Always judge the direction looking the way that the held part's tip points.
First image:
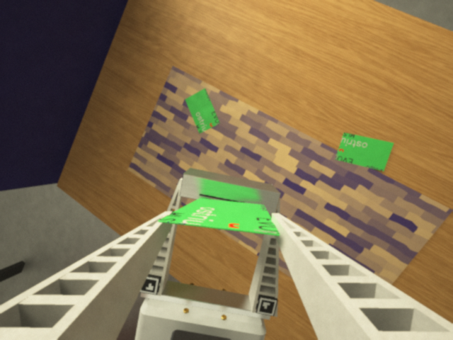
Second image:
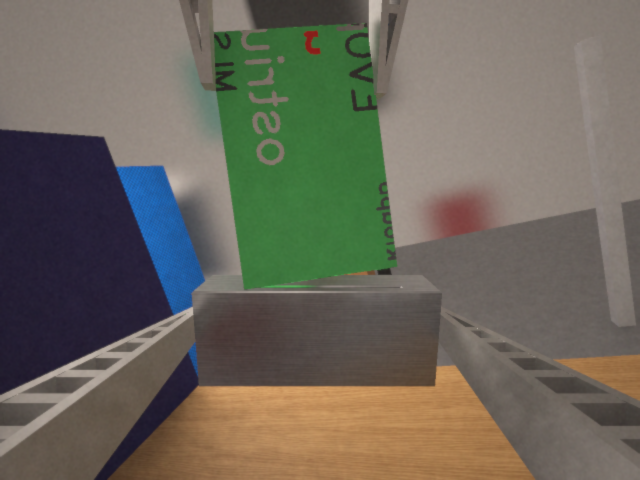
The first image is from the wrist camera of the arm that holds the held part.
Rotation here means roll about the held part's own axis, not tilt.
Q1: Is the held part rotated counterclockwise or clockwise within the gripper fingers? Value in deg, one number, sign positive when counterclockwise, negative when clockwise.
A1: -4.2
